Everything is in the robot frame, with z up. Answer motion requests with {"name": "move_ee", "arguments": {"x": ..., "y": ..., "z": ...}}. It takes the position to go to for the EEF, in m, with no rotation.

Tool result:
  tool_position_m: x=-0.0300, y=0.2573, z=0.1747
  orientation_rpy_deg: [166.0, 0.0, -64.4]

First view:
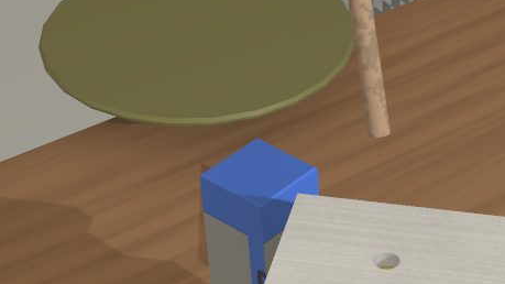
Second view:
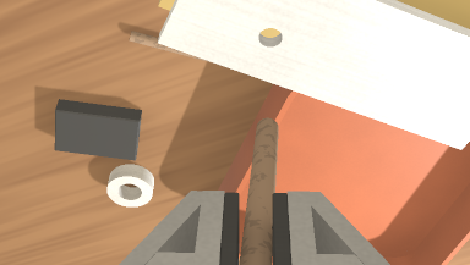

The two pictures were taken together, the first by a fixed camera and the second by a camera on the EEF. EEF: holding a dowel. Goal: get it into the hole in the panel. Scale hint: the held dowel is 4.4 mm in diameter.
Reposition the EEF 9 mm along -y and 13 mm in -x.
{"name": "move_ee", "arguments": {"x": -0.0430, "y": 0.2483, "z": 0.1747}}
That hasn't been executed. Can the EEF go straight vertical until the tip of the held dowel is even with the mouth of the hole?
{"name": "move_ee", "arguments": {"x": -0.0300, "y": 0.2573, "z": 0.1432}}
